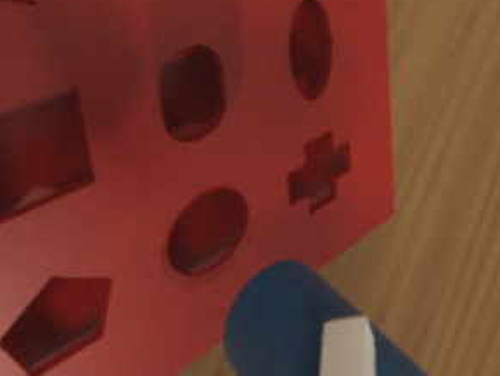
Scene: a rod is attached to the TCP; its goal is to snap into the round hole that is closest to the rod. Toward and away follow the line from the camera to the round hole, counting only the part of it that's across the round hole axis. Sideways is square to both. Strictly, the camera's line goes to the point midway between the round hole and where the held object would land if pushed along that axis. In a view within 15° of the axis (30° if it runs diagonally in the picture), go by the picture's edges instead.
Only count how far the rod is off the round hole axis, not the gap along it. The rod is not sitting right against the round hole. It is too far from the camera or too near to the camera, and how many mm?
Too near to the camera, by 7 mm.
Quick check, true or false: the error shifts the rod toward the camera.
True
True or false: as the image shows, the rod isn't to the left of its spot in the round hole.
False
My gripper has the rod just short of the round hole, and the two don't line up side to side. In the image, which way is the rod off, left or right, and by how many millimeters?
Left, 2 mm
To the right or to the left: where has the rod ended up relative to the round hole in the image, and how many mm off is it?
To the left, 2 mm
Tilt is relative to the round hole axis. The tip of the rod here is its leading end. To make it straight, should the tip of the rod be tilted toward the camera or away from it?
The tip should be tilted 12° toward the camera.
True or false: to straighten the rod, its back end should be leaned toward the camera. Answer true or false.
false
